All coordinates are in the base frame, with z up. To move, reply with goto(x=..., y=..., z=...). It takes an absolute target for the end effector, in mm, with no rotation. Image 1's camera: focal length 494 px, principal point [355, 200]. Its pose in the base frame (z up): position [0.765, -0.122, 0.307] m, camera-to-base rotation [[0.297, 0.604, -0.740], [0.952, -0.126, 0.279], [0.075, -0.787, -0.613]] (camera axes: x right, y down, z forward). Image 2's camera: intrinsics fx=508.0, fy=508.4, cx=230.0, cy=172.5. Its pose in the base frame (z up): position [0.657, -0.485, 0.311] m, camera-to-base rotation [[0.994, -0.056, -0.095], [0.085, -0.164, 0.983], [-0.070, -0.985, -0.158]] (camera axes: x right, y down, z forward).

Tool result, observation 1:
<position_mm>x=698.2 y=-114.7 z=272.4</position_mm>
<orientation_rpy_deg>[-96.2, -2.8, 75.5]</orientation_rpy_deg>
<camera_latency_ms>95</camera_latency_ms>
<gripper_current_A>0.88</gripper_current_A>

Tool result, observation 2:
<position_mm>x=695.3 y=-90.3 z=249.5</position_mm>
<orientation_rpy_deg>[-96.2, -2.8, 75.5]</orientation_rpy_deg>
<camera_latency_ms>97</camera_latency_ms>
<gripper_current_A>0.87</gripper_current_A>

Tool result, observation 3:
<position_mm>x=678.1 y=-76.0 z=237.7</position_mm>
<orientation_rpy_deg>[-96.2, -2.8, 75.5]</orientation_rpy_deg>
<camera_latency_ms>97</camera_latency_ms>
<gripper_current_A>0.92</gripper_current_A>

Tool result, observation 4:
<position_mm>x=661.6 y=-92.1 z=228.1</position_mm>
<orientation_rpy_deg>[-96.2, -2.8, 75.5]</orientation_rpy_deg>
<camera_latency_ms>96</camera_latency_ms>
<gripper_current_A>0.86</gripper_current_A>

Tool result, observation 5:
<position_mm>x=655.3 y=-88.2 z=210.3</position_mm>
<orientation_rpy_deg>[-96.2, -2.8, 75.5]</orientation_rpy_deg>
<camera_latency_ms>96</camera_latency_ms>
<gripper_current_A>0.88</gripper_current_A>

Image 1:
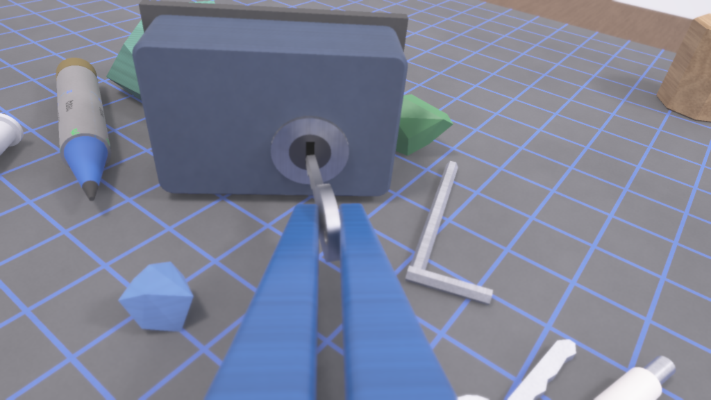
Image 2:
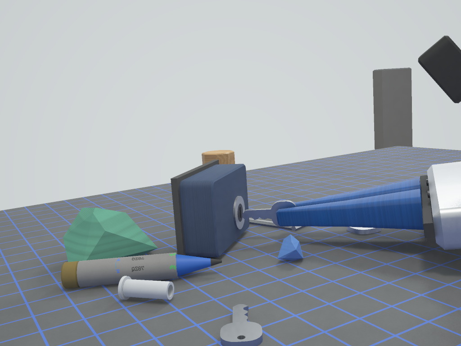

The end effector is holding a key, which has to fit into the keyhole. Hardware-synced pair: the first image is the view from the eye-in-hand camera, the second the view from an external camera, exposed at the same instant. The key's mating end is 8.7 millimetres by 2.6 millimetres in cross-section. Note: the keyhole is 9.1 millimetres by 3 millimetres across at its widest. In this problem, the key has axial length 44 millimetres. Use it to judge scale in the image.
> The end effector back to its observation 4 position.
goto(x=661.6, y=-92.1, z=228.1)
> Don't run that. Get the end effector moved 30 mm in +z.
goto(x=655.3, y=-88.2, z=240.3)
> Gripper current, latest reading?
0.88 A
